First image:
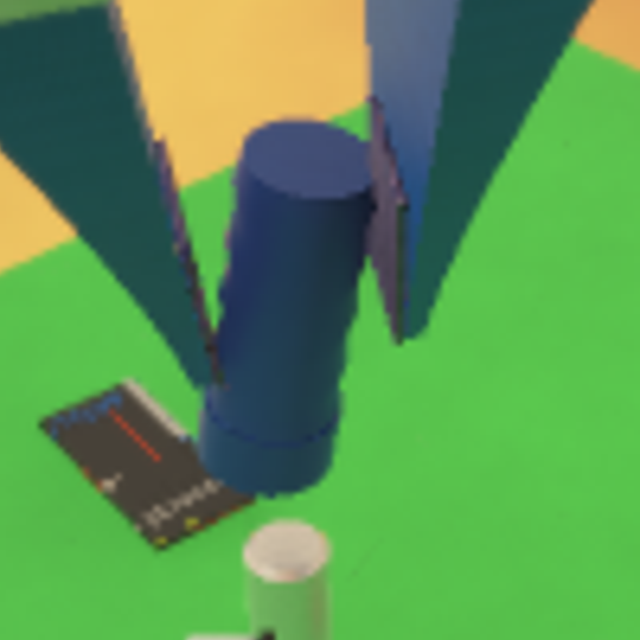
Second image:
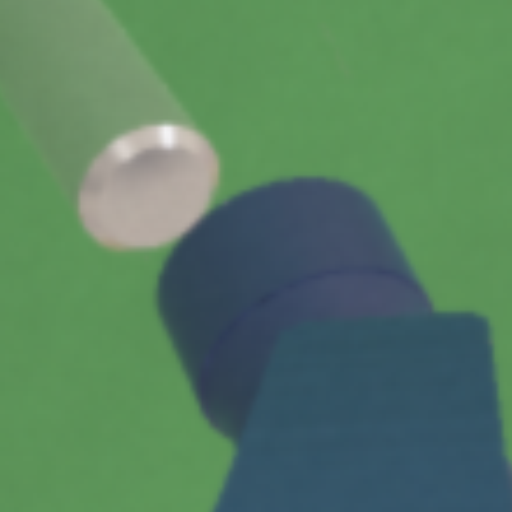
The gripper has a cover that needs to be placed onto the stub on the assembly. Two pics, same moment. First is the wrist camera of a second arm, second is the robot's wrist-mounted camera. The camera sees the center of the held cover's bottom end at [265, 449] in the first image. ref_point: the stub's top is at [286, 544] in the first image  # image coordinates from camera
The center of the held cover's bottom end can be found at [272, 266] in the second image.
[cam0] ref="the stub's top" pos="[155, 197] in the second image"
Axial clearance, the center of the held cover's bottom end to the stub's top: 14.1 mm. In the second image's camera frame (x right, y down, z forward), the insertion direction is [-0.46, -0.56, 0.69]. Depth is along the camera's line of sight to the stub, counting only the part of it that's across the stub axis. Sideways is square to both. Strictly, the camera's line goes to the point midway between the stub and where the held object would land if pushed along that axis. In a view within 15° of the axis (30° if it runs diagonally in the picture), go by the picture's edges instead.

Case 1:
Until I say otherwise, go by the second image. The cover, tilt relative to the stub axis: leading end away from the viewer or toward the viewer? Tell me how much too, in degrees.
6° toward
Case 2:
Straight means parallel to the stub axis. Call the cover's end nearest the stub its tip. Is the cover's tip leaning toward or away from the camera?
It's leaning toward the camera.
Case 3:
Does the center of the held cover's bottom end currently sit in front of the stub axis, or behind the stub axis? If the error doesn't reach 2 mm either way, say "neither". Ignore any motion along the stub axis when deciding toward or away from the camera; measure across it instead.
neither
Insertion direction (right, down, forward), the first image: [-0.05, 0.79, 0.61]
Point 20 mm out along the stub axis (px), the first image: [280, 431]
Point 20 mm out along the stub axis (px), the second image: [260, 347]
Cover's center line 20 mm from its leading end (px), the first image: [283, 333]
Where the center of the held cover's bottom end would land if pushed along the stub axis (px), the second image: [197, 165]
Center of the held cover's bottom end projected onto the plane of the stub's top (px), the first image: [270, 527]
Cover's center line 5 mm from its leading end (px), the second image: [296, 314]
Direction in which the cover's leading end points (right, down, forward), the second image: [-0.39, -0.68, 0.61]
